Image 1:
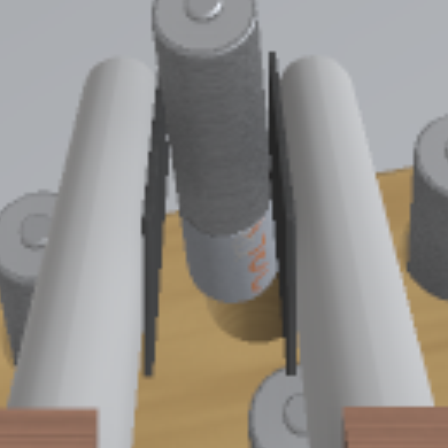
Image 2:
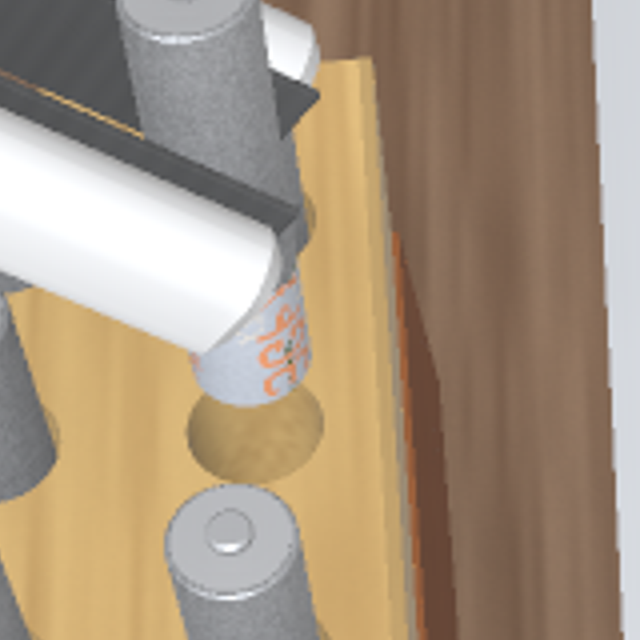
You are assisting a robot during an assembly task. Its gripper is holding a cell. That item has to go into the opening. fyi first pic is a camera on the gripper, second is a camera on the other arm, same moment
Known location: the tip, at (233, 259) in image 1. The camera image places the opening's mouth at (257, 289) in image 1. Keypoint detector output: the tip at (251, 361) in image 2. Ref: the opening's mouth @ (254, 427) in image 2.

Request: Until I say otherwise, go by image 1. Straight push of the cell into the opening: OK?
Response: Not yet. Shift the cell 2.6 mm right. Then push it straight in.

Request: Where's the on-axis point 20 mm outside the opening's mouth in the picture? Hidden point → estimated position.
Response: (253, 189)

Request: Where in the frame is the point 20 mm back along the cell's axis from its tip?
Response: (220, 155)

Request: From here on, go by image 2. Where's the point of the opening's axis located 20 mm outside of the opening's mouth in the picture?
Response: (226, 288)

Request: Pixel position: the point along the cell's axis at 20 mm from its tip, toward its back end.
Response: (224, 207)

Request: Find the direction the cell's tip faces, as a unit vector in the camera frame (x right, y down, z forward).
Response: [0.14, 0.62, 0.77]

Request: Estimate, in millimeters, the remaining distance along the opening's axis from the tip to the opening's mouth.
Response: 6.4 mm

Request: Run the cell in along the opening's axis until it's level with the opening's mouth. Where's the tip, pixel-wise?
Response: (260, 403)

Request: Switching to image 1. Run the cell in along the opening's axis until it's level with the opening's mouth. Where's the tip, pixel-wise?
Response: (234, 289)
